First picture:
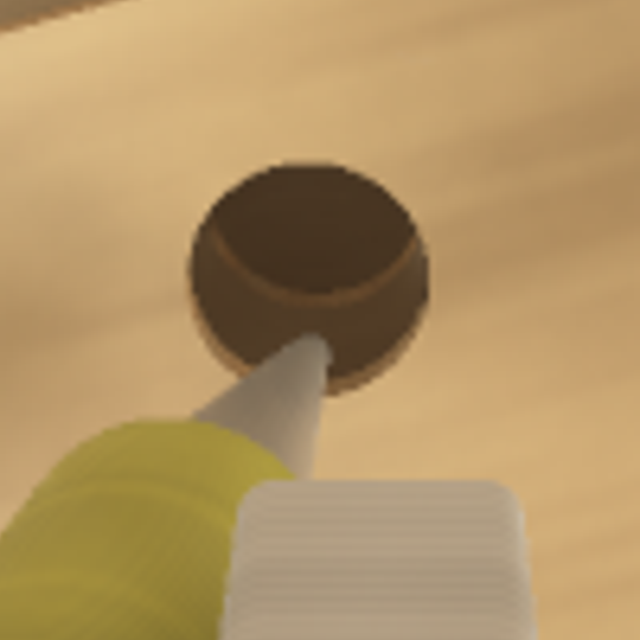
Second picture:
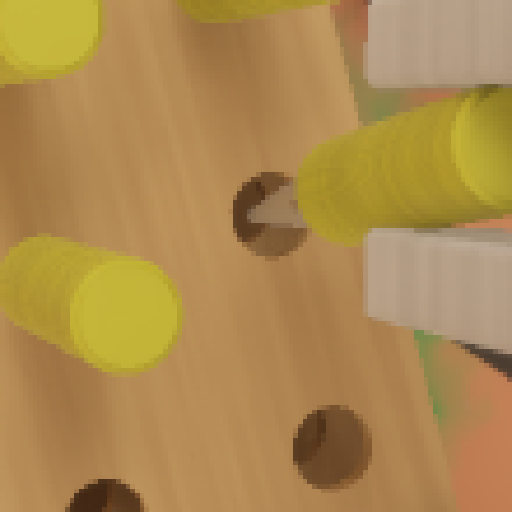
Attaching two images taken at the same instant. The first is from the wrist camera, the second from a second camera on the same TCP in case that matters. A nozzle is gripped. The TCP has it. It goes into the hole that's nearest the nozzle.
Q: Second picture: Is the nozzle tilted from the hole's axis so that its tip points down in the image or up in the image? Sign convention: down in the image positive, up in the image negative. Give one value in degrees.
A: 7.8
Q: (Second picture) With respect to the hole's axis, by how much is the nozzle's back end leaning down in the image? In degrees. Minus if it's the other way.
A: -7.8
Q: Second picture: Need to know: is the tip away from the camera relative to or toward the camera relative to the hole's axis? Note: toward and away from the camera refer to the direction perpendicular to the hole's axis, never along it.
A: toward
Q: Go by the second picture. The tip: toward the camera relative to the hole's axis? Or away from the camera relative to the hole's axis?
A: toward
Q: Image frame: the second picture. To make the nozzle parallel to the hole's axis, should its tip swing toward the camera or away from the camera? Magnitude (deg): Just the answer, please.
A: toward, 1.2 degrees
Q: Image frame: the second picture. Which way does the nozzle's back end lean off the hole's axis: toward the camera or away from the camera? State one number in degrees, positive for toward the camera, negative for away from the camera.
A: 1.2
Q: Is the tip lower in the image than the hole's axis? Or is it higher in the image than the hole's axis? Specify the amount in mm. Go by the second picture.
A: lower, 0.5 mm
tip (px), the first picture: (310, 353)
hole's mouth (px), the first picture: (307, 281)
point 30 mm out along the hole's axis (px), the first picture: (288, 473)
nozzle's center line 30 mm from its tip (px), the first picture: (183, 562)
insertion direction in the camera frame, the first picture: [0.00, -0.16, 0.99]
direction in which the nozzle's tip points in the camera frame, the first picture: [0.14, -0.16, 0.98]
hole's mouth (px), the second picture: (272, 214)
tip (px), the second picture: (254, 216)
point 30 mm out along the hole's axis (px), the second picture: (363, 226)
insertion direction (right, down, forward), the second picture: [-0.22, 0.00, 0.98]
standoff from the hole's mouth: 1.5 mm
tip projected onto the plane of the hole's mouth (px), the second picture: (250, 215)
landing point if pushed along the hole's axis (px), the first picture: (310, 345)
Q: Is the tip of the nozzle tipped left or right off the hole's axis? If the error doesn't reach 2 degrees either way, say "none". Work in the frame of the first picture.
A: right
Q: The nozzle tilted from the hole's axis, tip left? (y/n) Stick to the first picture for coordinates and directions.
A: no
